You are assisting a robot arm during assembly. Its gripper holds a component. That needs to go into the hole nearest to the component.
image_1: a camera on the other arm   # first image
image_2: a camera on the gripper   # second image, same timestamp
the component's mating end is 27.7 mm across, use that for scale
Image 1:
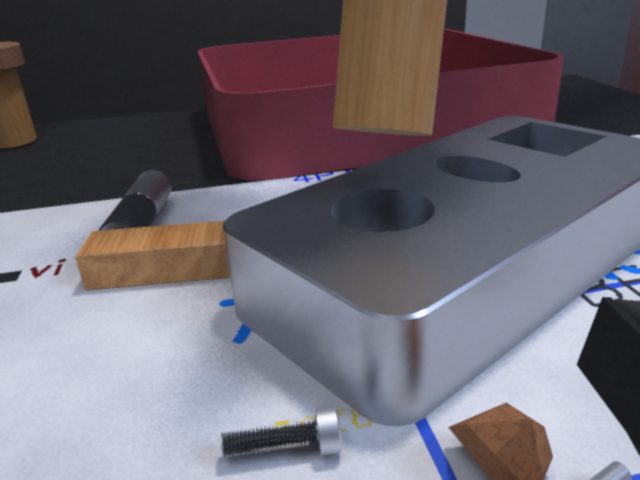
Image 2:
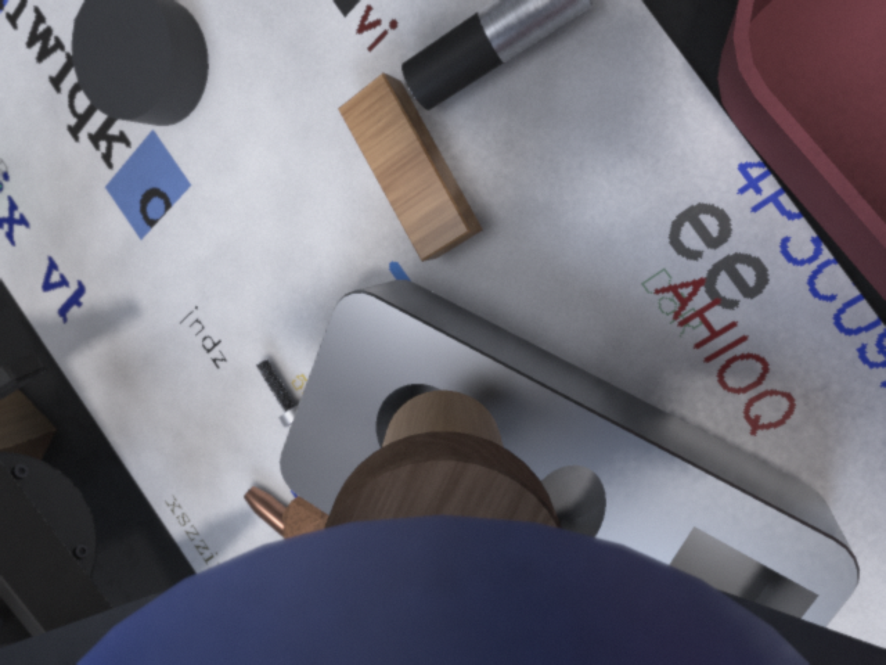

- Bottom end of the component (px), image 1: (381, 131)
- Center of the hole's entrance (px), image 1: (382, 208)
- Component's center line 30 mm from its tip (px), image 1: (392, 18)
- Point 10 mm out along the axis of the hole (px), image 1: (382, 174)
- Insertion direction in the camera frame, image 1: [0.05, 0.89, 0.46]
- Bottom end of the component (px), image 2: (442, 446)
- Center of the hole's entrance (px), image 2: (422, 433)
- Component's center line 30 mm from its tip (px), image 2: (442, 503)
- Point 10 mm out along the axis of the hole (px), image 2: (408, 446)
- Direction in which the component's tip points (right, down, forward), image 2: [0.00, -0.18, 0.98]
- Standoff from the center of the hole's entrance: 17.8 mm
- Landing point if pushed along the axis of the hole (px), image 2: (465, 422)
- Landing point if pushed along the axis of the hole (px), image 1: (382, 190)
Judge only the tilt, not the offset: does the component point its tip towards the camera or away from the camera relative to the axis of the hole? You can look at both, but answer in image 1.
Towards
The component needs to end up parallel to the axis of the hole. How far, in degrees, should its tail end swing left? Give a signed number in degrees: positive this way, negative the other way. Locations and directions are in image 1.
6
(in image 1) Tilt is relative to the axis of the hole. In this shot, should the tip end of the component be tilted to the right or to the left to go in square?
It should be tilted to the right.
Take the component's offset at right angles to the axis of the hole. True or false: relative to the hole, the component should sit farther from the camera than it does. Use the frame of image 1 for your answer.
False
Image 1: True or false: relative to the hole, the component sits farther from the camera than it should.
True
